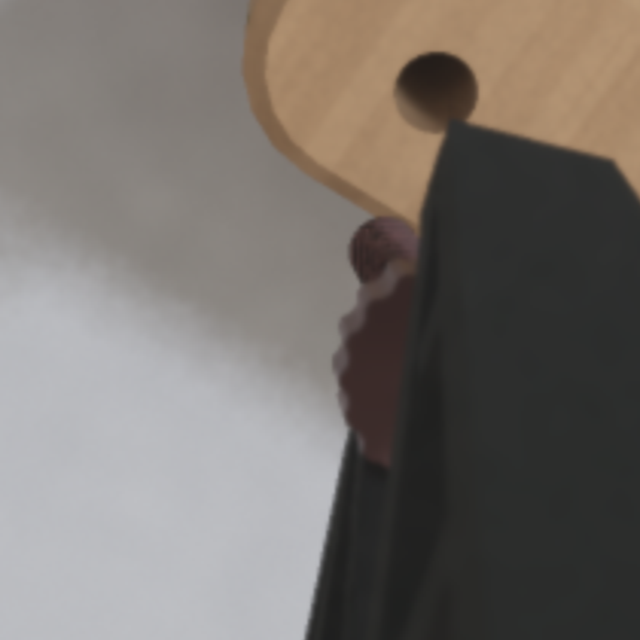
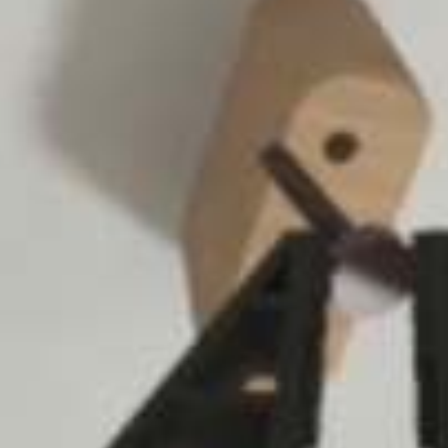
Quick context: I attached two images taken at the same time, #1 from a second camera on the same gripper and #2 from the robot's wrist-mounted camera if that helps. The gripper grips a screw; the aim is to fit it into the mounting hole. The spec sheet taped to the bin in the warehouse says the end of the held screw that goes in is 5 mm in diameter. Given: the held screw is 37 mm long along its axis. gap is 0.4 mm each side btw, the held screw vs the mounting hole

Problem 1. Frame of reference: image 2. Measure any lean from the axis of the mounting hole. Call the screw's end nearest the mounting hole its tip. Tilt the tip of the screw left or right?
Right
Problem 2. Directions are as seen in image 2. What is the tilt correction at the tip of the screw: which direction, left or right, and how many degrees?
Right, 11°
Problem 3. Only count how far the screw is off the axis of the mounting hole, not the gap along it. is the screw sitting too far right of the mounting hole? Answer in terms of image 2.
no
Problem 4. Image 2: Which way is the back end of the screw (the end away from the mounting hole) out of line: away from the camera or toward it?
Away from the camera
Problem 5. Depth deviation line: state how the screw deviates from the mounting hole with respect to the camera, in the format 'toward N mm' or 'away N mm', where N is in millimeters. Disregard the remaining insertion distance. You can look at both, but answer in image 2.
toward 4.2 mm
